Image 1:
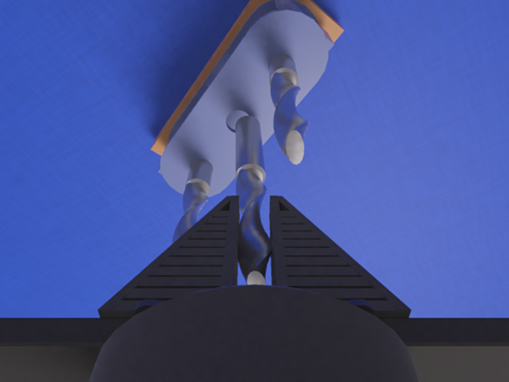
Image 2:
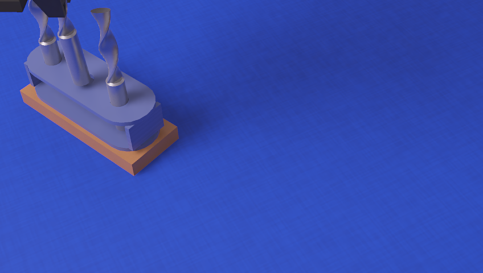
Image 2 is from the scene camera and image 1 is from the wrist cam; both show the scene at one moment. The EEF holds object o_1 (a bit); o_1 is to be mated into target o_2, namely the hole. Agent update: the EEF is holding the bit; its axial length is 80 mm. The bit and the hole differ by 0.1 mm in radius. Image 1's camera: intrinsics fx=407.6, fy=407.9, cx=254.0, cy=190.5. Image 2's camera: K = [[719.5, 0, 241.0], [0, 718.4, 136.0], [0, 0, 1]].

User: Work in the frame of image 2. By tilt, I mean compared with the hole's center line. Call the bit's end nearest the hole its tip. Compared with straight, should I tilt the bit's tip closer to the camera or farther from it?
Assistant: Closer to the camera.
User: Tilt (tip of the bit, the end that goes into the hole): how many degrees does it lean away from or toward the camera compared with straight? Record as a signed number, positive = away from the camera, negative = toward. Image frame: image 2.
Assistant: 2°
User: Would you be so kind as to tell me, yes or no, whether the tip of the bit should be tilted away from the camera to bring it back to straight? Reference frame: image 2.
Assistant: No
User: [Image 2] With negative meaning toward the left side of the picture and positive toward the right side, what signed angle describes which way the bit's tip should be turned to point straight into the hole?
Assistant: -2°
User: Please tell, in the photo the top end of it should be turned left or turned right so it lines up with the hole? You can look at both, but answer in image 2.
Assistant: right
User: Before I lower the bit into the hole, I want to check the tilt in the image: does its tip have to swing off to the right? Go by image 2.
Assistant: No
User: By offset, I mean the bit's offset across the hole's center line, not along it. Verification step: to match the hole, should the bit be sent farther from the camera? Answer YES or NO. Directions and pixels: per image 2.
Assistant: YES
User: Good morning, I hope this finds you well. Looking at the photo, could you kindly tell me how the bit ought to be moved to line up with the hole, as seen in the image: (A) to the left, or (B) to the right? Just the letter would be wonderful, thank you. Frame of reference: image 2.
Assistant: B
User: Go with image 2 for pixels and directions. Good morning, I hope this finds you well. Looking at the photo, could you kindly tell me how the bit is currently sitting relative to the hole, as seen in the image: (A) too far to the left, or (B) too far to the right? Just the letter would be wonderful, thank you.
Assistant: A
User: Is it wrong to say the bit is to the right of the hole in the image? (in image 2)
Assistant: Yes
